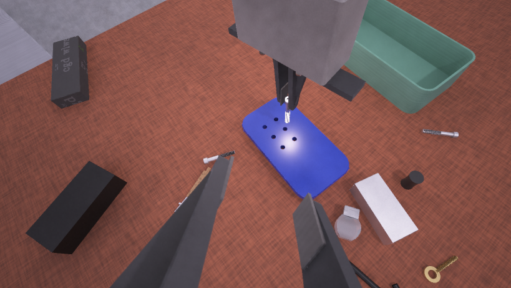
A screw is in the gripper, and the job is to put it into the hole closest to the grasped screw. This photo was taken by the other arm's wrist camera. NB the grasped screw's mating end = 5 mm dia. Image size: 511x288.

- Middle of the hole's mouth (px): [285, 128]
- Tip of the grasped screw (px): [287, 121]
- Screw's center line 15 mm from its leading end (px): [287, 113]
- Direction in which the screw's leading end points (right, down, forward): [0.05, 0.48, 0.88]
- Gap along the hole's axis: 17 mm
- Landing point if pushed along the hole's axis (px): [286, 129]
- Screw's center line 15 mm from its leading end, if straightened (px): [287, 113]
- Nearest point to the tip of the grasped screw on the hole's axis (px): [285, 120]
